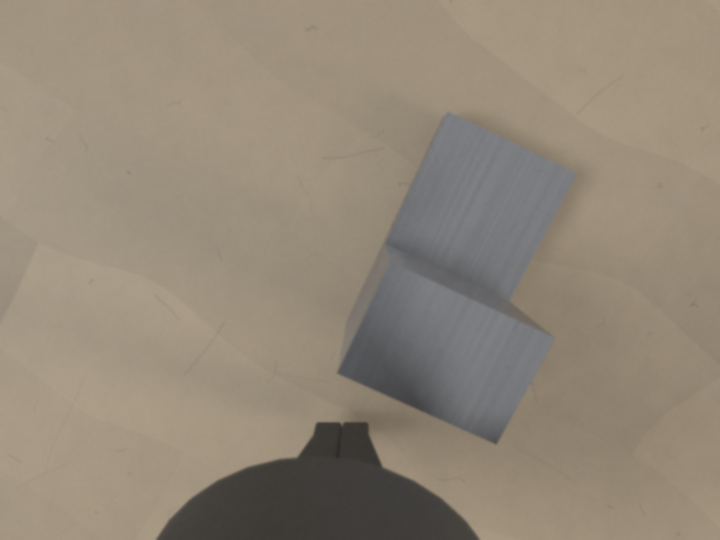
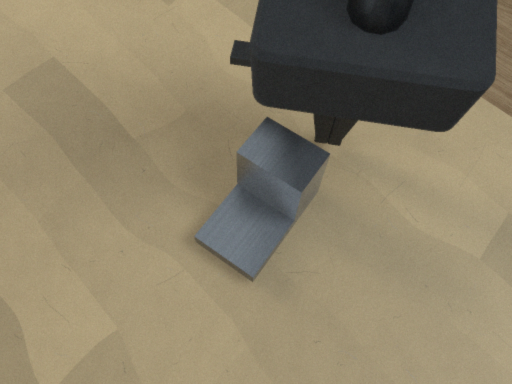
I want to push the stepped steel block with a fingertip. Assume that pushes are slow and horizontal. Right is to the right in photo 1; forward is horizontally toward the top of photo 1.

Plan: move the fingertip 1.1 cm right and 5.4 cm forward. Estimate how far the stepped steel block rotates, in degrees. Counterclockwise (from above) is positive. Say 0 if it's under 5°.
-27

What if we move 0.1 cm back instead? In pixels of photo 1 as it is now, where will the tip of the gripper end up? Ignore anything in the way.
[342, 438]
